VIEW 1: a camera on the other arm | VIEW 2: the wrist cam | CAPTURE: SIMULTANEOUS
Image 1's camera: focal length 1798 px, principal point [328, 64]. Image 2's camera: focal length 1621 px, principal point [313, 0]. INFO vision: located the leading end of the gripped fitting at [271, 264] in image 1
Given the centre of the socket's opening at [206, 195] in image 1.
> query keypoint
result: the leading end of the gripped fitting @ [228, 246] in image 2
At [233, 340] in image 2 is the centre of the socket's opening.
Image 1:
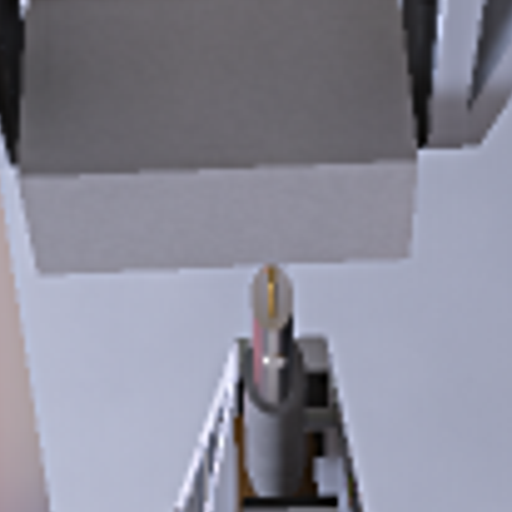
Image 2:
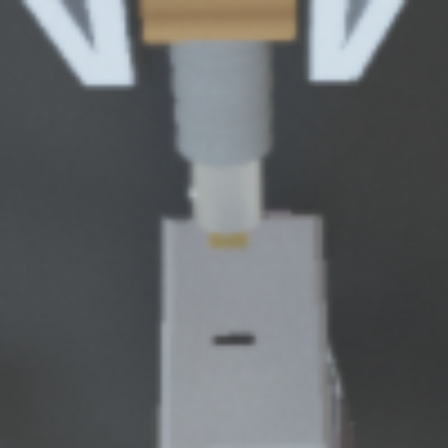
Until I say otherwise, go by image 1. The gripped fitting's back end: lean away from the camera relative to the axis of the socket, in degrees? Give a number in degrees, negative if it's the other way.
0

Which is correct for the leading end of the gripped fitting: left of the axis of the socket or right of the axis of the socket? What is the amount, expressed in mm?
right, 5.7 mm

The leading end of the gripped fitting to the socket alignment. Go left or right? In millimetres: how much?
left, 5.7 mm

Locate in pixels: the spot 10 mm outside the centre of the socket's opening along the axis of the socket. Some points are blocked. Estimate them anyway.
[211, 254]

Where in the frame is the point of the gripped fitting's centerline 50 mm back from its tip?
[276, 490]

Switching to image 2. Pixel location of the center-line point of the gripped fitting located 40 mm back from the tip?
[220, 27]

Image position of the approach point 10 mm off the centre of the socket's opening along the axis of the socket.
[231, 298]

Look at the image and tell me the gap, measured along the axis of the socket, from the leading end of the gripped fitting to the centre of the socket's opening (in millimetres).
11.8 mm

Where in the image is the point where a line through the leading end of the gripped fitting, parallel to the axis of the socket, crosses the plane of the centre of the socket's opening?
[231, 297]

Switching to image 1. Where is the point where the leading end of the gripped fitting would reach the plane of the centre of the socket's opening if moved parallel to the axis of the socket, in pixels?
[269, 194]

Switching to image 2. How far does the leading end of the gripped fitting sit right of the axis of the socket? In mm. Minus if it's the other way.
-0.1
